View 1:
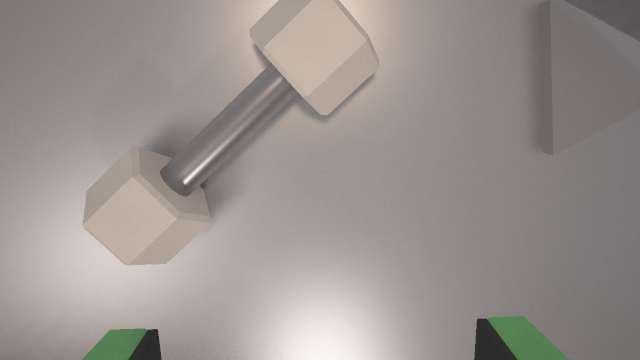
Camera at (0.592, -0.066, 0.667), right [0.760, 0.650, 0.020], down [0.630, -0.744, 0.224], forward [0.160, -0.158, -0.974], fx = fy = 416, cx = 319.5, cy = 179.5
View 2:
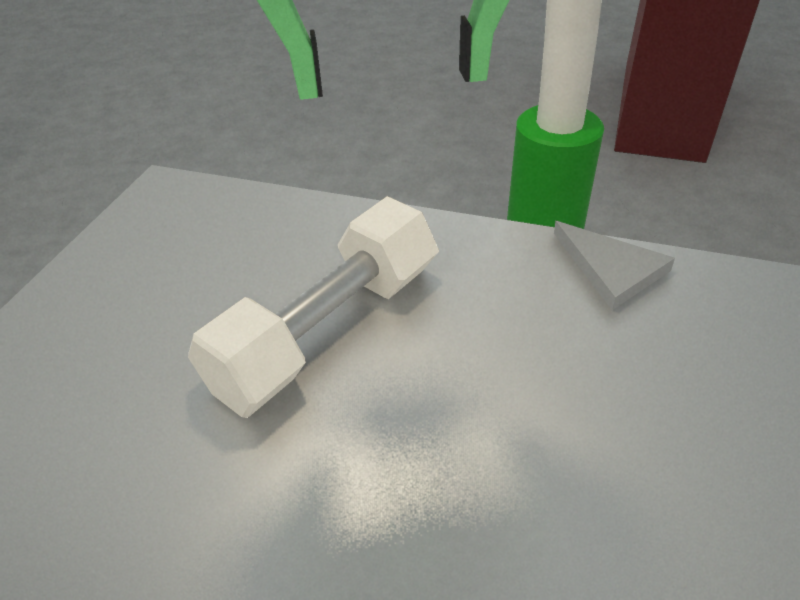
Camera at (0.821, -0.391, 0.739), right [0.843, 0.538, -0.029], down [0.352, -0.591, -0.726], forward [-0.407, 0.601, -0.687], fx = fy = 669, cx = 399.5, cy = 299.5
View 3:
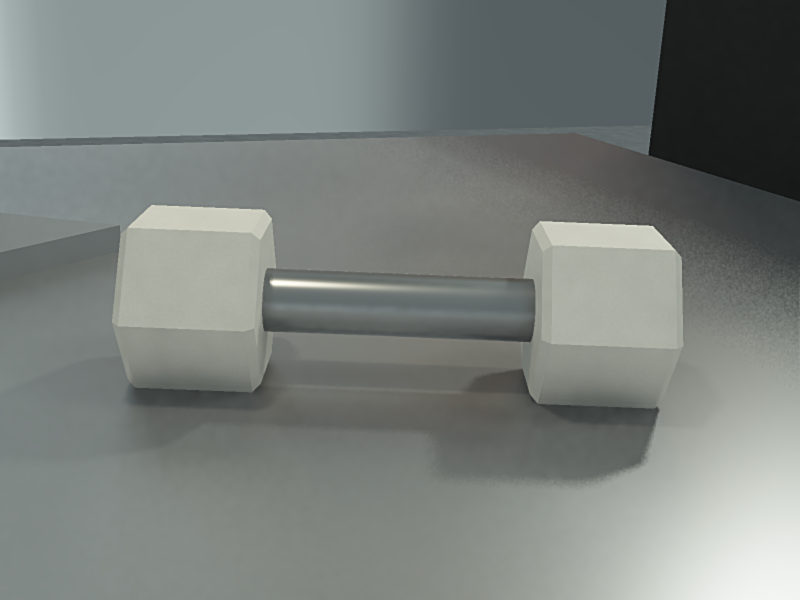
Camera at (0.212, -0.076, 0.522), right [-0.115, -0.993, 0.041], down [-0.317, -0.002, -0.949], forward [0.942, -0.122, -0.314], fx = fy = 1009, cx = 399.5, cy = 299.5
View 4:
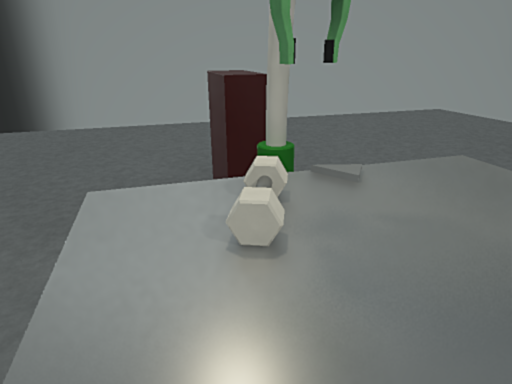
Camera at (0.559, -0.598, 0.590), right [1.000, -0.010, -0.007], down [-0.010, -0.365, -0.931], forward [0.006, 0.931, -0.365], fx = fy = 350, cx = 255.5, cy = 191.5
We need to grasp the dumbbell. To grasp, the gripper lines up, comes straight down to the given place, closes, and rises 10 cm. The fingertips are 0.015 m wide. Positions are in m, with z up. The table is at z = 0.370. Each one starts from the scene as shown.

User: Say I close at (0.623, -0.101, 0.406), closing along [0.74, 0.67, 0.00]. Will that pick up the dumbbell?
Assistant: No.

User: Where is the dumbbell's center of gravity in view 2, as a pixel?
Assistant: (322, 298)

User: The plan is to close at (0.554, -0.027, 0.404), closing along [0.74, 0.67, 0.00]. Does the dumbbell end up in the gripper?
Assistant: No.
